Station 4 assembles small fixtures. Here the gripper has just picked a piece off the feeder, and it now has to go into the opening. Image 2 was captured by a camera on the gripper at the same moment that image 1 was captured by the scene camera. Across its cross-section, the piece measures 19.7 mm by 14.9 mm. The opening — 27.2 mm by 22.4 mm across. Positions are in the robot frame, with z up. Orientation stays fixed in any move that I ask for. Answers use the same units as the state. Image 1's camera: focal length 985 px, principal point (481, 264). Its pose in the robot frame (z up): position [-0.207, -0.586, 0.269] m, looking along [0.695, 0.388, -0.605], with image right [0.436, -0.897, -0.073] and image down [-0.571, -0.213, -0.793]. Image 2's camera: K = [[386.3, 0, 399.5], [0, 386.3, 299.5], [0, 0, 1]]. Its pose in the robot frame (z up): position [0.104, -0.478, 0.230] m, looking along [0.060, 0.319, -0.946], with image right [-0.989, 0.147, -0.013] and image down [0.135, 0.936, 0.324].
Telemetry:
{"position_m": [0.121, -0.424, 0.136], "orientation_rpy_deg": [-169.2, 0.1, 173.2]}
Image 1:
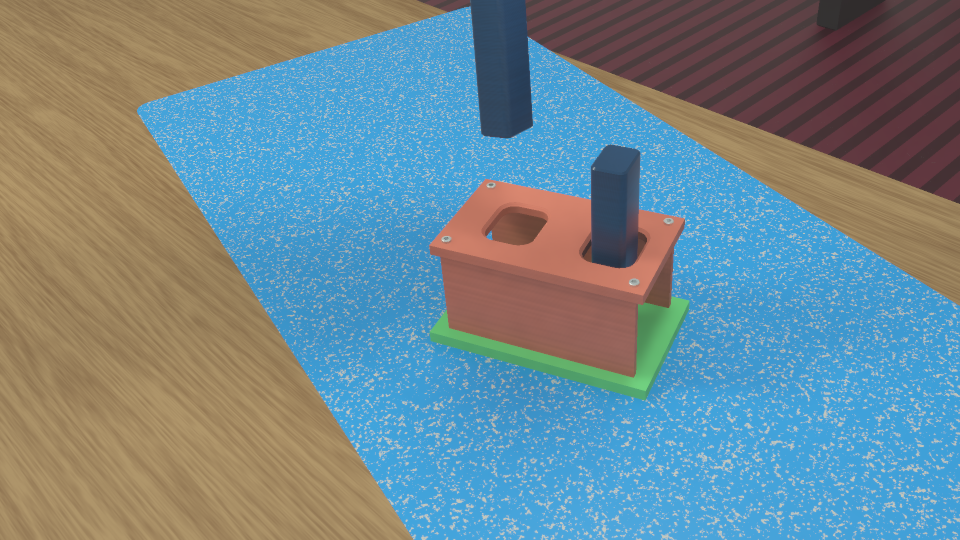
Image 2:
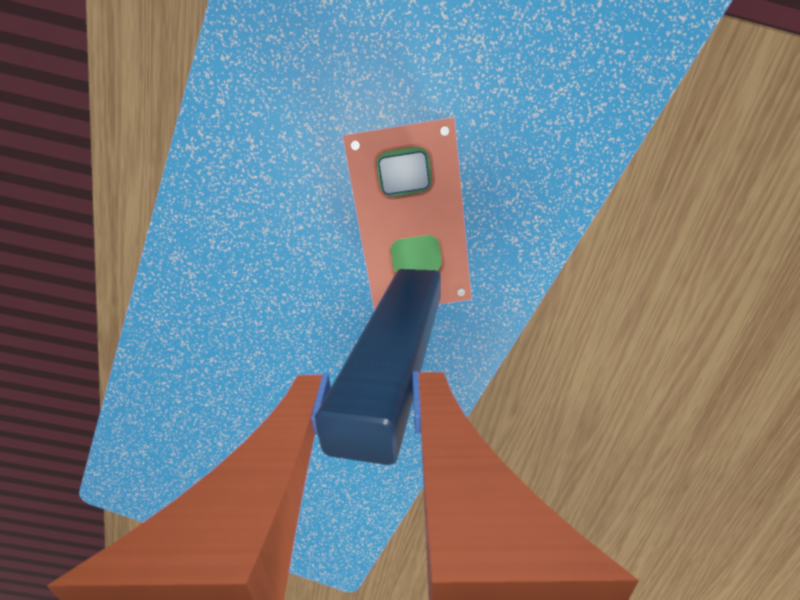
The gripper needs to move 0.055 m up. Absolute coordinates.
[0.121, -0.424, 0.191]
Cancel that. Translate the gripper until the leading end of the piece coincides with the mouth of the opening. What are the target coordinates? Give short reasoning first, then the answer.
Now at [0.121, -0.424, 0.136]
Move by [0.000, -0.002, -0.045]
x: 0.121 + 0.000 = 0.121
y: -0.424 - 0.002 = -0.426
z: 0.136 - 0.045 = 0.091
Answer: [0.121, -0.426, 0.091]
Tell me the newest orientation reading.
[-169.2, 0.1, 173.2]
